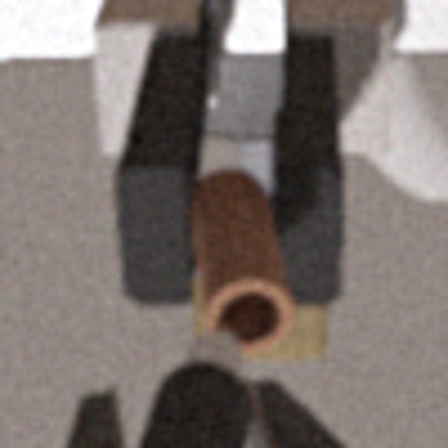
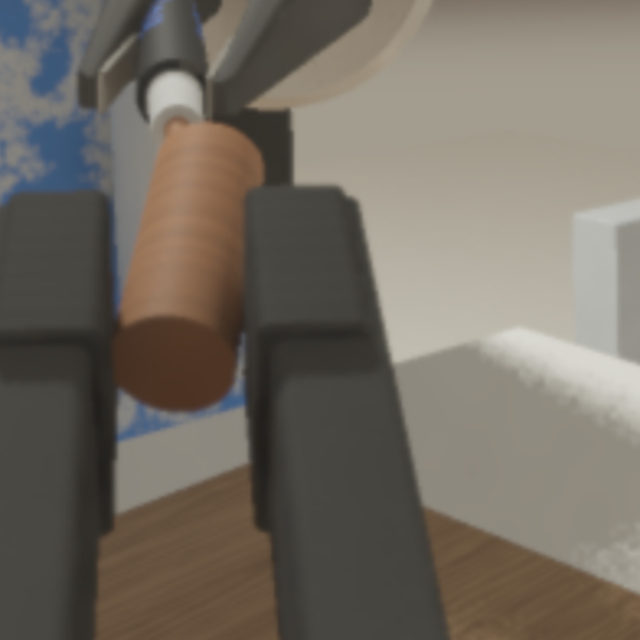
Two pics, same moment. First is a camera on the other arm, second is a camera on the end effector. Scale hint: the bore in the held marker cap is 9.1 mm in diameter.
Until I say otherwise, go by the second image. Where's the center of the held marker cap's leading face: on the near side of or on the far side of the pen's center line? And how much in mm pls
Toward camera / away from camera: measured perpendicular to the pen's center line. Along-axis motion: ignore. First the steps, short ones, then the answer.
Leading end at (209, 166), pen at (180, 154)
Gap along the axis ≈ 10.4 mm
Pushed straight on, it lands at (205, 138)
Its miss has a component of 12.7 px to the near side
Scale that way ≈ 7.69 px/mm
Offset = 12.7 / 7.69 = 1.7 mm
Answer: near side, 1.7 mm

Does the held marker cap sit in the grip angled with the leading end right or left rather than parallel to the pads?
right

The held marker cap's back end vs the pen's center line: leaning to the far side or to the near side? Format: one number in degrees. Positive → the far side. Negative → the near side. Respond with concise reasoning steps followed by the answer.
Leading end at (209, 166)
30 mm back along its center line: (176, 342)
If it were straight, that would be at (225, 271)
The difference has a component of 71.6 px to the far side
At about 9.54 px/mm, that's 71.6 / 9.54 = 7.5 mm
Its back end leans asin(7.5 / 30) = 14° that way, so its leading end points to the near side
Answer: +14

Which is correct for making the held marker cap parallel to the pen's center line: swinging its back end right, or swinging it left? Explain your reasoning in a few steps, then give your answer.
Leading end at (209, 166)
30 mm back along its center line: (176, 342)
If it were straight, that would be at (225, 271)
The difference has a component of 57.4 px left
At about 10.37 px/mm, that's 57.4 / 10.37 = 5.5 mm
Its back end leans asin(5.5 / 30) = 11° that way, so its leading end points right
Answer: right
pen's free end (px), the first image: (220, 330)
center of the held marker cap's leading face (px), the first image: (249, 318)
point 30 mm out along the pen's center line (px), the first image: (236, 263)
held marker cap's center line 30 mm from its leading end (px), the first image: (229, 211)
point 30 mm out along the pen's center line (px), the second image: (188, 248)
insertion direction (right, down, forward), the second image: [-0.03, -0.25, 0.97]
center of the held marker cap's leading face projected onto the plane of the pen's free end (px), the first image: (245, 344)
